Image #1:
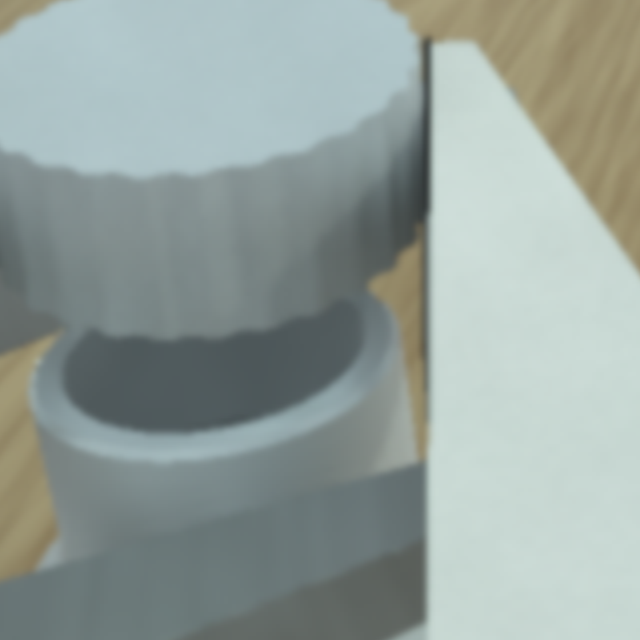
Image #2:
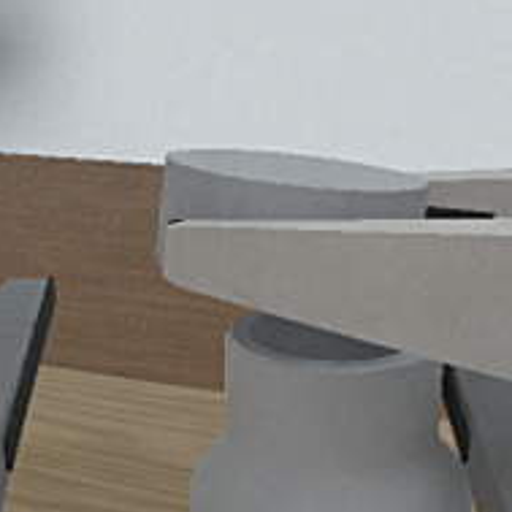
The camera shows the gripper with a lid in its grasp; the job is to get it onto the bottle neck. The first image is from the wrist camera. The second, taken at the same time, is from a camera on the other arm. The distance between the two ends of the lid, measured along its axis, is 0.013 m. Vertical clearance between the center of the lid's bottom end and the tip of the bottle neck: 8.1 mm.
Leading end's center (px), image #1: (210, 213)
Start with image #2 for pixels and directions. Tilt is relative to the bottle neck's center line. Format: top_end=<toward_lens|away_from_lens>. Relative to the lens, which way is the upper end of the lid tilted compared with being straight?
top_end=away_from_lens
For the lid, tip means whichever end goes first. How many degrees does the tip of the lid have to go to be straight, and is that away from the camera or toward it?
3.5°, away from the camera
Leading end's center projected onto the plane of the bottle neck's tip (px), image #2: (285, 329)
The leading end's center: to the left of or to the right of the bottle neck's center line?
Left
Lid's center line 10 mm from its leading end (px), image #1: (195, 97)
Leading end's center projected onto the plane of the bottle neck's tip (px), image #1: (226, 307)
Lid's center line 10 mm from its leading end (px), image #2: (294, 190)
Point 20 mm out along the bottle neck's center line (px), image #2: (338, 177)
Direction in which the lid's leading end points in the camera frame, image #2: [-0.11, 0.99, 0.08]
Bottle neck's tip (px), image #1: (213, 349)
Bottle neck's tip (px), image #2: (335, 330)
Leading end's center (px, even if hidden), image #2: (286, 268)
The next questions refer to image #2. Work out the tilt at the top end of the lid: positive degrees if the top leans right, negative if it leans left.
+5.6°
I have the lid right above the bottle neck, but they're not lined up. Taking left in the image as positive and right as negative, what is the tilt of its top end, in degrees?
-5.6°
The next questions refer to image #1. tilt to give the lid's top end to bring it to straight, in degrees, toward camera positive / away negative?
-6.2°
